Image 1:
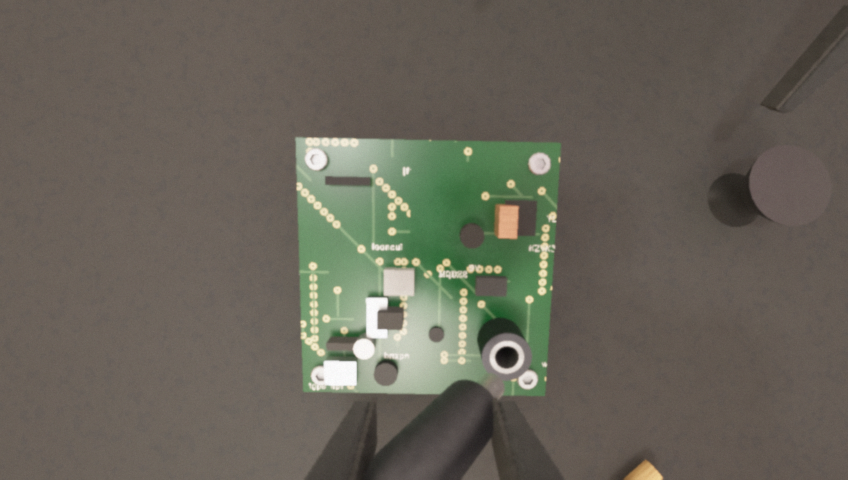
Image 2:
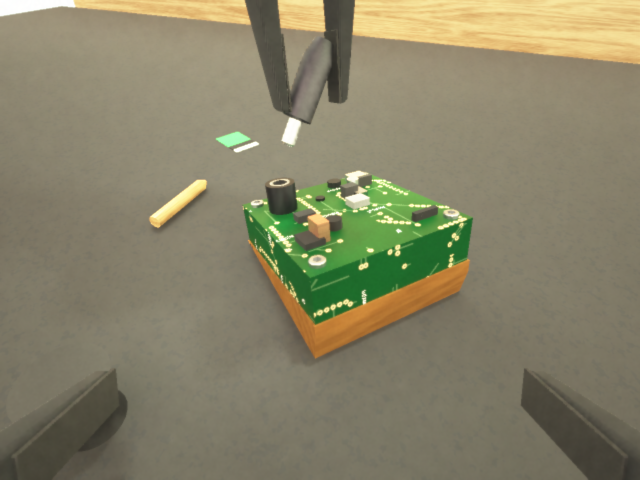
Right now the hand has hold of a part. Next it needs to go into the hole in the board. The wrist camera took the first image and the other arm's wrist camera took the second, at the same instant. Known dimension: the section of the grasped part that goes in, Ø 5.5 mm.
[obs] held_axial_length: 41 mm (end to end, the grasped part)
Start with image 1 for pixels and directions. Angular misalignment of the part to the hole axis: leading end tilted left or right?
right
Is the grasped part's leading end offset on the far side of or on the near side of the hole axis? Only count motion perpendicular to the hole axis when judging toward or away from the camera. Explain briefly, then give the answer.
Image 1: leading end at (494,383), hole at (506,357)
Image 2: leading end at (287,145), hole at (279,182)
Let g be the gap along the axis, d the offset away from image 1's camera, and s the offset to the right in image 1
s ≈ -4.8 mm
In image 1 it looks 4.1 mm out along the axis: 0.43 g + 0.9 d + 0.05 s = 4.1
In image 2 it looks 14.3 mm out along the axis: 0.95 g + 0.25 d - 0.21 s = 14.3
Solving: g = 14.6 mm, d = -2.1 mm
Answer: near side
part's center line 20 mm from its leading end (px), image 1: (448,434)
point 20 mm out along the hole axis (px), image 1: (523,399)
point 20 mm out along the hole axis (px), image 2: (272,133)
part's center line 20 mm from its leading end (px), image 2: (304,95)
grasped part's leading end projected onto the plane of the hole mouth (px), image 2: (291,180)
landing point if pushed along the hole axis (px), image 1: (485,355)
